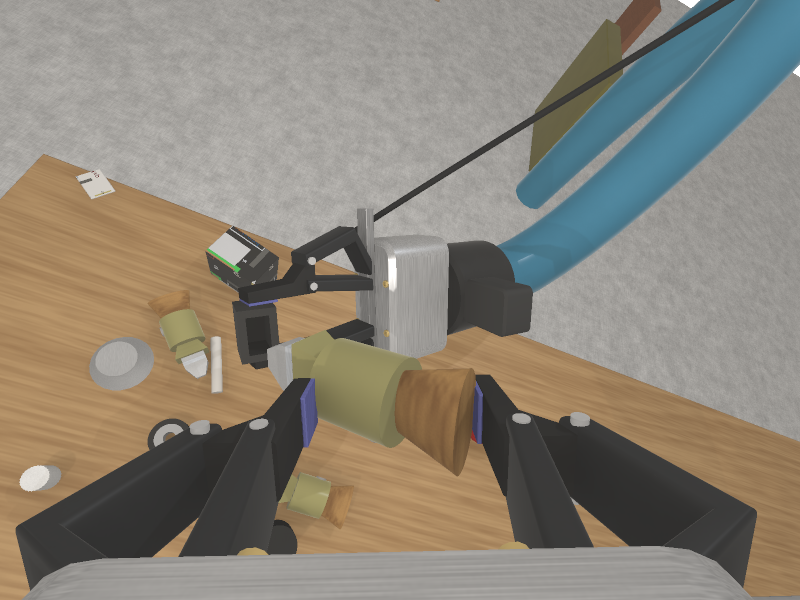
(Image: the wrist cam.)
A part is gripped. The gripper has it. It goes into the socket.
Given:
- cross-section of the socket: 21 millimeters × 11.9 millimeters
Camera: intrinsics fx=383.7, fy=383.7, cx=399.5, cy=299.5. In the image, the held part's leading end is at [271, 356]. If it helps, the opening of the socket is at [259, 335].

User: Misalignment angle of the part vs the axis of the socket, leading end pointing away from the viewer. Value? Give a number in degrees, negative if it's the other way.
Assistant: -14
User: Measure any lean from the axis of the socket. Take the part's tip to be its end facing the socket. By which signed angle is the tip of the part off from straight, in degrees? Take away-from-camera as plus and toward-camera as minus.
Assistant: -14°
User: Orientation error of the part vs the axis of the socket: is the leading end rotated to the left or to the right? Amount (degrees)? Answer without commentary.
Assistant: left, 29°
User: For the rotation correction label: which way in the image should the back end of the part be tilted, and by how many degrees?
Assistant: Left, 29°
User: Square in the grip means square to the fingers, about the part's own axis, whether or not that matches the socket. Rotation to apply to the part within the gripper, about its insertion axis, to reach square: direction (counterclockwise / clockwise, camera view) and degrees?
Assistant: counterclockwise, 5°
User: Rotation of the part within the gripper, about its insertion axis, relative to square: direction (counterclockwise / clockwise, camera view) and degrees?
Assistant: clockwise, 5°
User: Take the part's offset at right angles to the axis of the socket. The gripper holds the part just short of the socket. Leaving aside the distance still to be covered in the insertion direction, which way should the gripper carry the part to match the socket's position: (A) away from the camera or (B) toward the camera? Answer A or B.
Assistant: A
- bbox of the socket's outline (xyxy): [245, 315, 272, 356]
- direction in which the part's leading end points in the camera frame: [-0.86, -0.17, 0.48]
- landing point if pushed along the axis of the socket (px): [257, 327]
